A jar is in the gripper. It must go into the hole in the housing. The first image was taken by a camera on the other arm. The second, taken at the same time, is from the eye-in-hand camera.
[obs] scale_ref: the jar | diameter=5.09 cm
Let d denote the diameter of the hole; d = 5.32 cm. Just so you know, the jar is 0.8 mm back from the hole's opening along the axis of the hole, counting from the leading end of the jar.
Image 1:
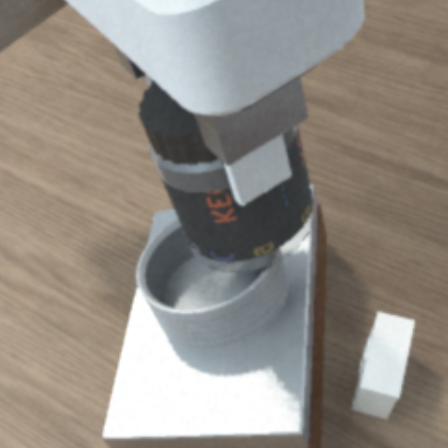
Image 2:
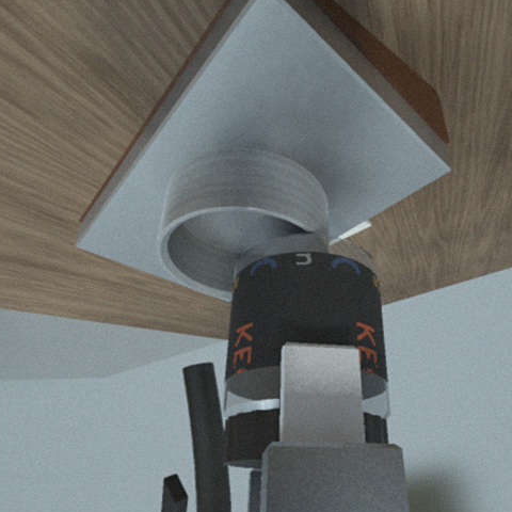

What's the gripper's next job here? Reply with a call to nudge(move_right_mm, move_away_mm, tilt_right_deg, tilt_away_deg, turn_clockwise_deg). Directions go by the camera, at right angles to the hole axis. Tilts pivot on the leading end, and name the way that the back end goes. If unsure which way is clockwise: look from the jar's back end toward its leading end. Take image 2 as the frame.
nudge(-21.7, -2.8, 1, -1, 0)
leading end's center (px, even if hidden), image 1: (251, 227)
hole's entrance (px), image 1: (204, 256)
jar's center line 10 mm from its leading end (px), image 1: (245, 209)
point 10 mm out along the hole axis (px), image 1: (197, 238)
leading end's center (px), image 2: (306, 272)
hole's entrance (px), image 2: (245, 263)
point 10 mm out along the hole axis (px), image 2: (243, 288)
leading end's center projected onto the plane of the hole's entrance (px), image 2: (306, 270)
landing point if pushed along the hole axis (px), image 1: (252, 229)
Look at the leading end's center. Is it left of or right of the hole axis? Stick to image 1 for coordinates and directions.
right
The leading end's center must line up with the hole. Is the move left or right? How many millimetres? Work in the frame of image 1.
left, 21.4 mm
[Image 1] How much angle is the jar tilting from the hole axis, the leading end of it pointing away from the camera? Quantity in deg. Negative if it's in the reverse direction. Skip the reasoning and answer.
1
